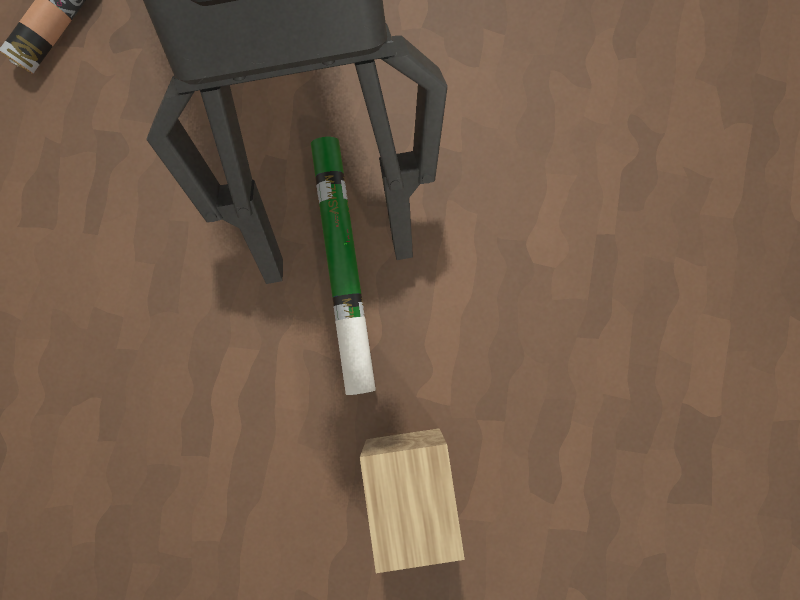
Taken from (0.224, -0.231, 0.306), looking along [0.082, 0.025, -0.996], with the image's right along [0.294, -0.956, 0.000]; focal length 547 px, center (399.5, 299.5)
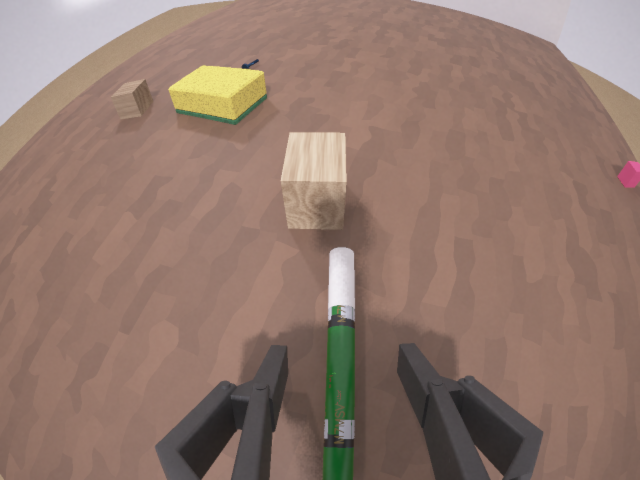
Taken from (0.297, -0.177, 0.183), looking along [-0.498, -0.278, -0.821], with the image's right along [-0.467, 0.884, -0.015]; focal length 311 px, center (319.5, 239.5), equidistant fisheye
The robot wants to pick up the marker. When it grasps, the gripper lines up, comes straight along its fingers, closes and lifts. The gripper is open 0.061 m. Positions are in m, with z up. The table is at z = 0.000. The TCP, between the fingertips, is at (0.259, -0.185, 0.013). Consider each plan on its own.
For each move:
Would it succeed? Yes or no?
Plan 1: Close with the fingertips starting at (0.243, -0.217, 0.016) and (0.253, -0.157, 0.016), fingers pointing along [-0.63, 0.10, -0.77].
No
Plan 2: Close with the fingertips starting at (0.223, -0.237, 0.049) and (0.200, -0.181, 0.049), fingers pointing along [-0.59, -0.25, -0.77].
No
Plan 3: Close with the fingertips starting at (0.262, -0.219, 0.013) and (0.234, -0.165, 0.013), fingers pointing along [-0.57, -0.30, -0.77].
Yes
